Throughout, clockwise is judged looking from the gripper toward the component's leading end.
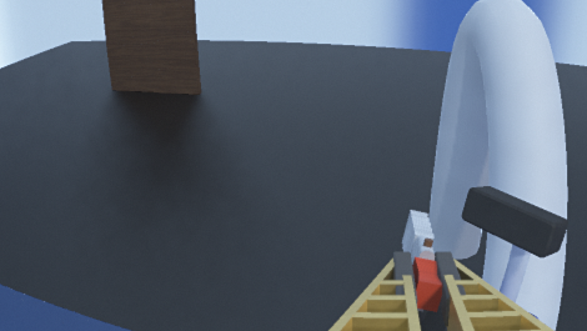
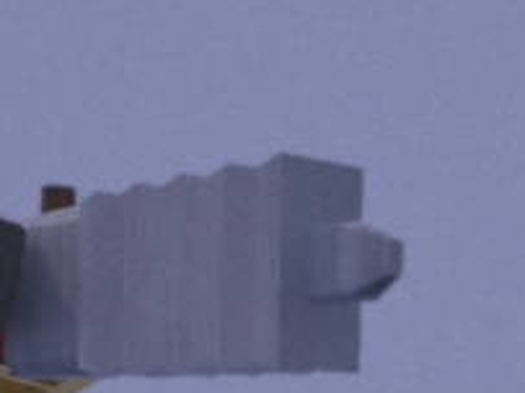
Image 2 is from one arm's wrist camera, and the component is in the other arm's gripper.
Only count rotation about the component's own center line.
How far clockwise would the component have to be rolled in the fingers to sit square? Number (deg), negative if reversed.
-12

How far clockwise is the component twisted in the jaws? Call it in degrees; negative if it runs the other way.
12
